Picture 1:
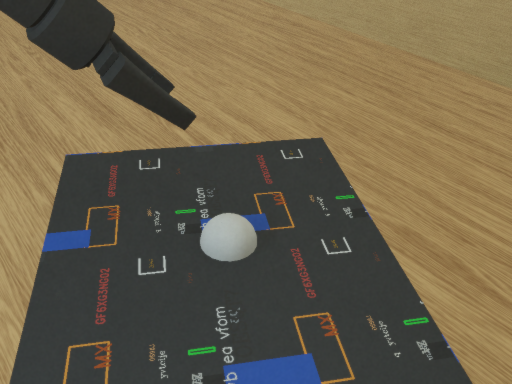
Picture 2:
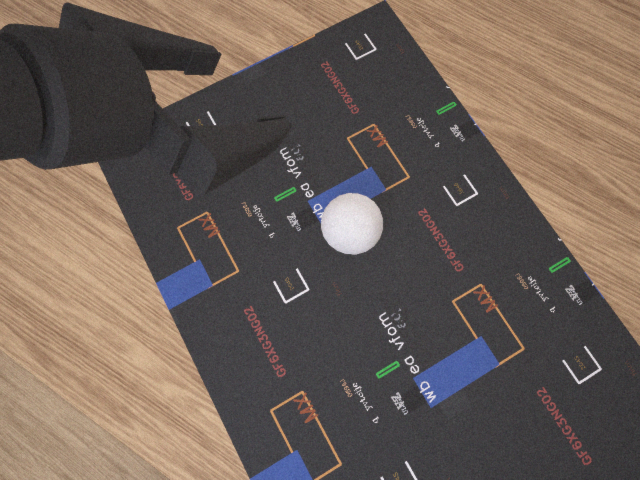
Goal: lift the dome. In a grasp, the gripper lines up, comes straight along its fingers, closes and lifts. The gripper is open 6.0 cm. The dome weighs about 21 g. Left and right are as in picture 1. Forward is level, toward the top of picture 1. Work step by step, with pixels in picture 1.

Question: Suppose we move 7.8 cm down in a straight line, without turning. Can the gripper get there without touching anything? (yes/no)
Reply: Path of the gripper's tip: (178, 105) to (183, 176)
Height above the table: 9.3 cm to 1.6 cm
Nothing is in the way.
Answer: yes
